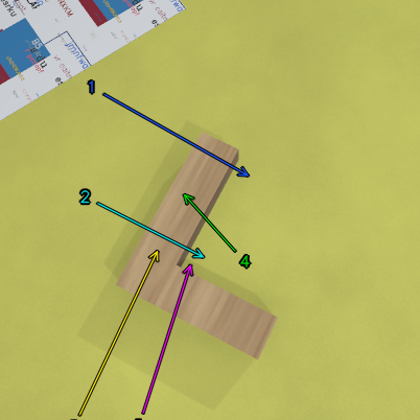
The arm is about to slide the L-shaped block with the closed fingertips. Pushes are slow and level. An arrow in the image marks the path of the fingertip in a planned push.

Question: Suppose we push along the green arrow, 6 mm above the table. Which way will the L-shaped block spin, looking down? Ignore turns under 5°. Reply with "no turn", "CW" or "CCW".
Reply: CCW
